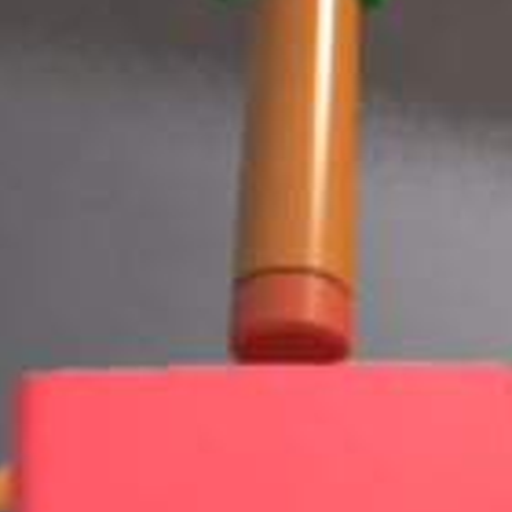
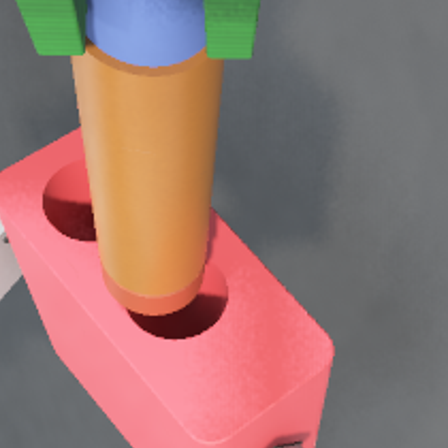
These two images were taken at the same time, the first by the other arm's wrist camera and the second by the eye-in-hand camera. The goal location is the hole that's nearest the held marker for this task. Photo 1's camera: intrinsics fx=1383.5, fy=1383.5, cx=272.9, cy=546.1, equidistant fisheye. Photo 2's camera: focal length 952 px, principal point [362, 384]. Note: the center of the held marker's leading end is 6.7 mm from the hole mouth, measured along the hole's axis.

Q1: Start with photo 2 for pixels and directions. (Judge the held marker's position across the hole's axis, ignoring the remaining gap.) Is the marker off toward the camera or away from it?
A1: away
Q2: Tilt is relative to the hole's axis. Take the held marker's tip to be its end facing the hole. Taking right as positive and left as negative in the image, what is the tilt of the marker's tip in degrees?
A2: -4°
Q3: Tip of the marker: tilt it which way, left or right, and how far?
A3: 4° to the right
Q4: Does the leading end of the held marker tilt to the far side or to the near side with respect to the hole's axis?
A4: Far side
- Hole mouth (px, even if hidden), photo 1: [306, 410]
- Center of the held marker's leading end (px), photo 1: [288, 356]
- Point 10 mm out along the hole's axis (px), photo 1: [300, 341]
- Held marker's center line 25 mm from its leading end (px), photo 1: [296, 196]
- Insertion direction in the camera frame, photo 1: [0.07, 0.94, -0.33]
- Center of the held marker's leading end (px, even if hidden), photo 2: [153, 271]
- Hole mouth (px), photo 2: [176, 293]
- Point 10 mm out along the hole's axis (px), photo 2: [172, 261]
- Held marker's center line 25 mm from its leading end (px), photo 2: [151, 192]
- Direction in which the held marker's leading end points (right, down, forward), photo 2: [-0.19, 0.31, 0.93]
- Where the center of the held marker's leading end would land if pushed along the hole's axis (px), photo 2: [157, 292]
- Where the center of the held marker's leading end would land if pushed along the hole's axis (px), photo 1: [292, 403]
